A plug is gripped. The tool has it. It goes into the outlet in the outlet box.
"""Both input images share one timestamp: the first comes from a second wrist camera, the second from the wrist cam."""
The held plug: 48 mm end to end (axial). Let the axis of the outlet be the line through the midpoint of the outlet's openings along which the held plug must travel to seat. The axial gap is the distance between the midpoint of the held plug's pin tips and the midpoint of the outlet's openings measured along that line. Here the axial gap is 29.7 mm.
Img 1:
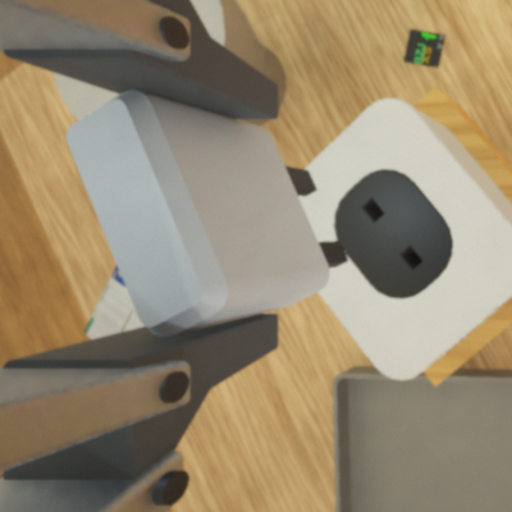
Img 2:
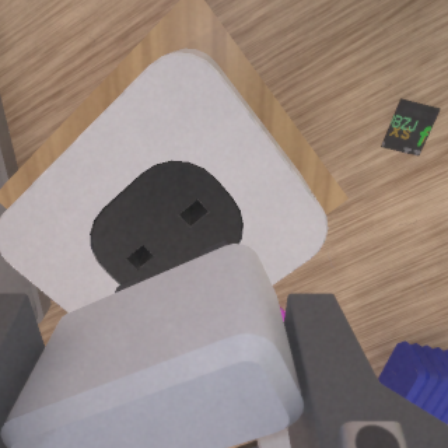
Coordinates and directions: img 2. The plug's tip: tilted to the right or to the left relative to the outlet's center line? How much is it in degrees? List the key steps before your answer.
Tip at (173, 270)
30 mm back along its center line: (160, 352)
If it were straight, that would be at (160, 352)
The difference has a component of 0.0 px to the right
At about 5.82 px/mm, that's 0.0 / 5.82 = 0.0 mm
Its tail end leans asin(0.0 / 30) = 0° that way
Answer: 0 degrees

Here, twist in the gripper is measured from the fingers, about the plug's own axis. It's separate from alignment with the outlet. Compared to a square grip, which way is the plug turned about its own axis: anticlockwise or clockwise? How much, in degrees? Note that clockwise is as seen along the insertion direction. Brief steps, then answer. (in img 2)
Across its tip, its midline runs from (121, 292) to (229, 246)
Square in the fingers, that would run from (113, 269) to (234, 270)
So it's rolled about 26° anticlockwise
Answer: 26 degrees anticlockwise

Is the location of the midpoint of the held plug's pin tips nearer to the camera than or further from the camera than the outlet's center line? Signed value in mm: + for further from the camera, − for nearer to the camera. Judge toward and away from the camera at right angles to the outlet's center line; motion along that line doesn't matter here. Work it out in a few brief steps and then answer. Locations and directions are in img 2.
Img 2: tip at (173, 270), outlet at (166, 236)
Img 1: tip at (323, 218), outlet at (392, 233)
Let g be the gap along the axis, d the offset away from img 2's camera, and s the offset to the right in img 2
s ≈ 3.7 mm
In img 2 it looks 7.1 mm out along the axis: 0.41 g + 0.91 d - 0.03 s = 7.1
In img 1 it looks 17.9 mm out along the axis: 0.47 g - 0.85 d - 0.22 s = 17.9
Solving: g = 29.8 mm, d = -5.5 mm
Answer: -5.5

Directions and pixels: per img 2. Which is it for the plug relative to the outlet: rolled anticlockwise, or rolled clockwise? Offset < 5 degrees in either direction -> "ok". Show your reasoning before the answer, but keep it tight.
Across its tip, its midline runs from (121, 292) to (229, 246)
Matched to the outlet, that would run from (131, 303) to (220, 233)
So it's rolled about 15° clockwise
Answer: clockwise
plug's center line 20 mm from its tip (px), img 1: (267, 216)
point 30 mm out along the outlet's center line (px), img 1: (338, 235)
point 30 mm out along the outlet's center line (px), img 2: (154, 287)
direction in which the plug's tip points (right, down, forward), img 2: [0.01, -0.49, 0.87]
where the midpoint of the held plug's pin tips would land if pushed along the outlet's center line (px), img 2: (181, 222)
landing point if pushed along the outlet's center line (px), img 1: (379, 220)

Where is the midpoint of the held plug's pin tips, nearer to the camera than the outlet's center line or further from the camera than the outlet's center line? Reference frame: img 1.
further
